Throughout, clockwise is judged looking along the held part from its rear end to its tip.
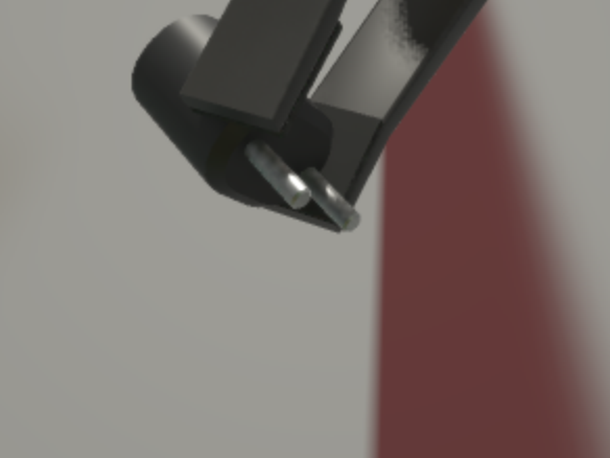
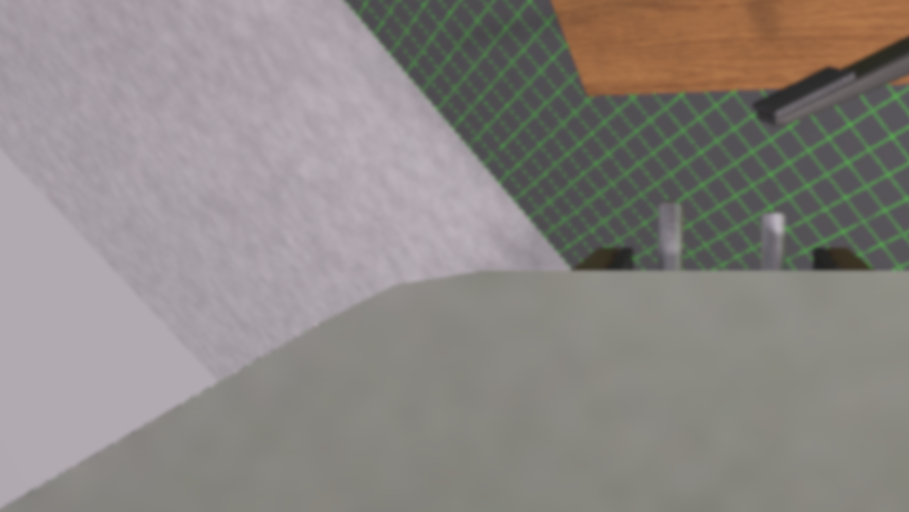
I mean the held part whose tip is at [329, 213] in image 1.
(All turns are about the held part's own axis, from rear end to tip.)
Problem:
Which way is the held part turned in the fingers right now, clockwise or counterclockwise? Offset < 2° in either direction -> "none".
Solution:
Clockwise

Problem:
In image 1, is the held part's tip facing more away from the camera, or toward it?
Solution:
Toward

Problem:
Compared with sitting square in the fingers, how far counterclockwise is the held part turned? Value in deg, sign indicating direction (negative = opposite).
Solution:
-17.2
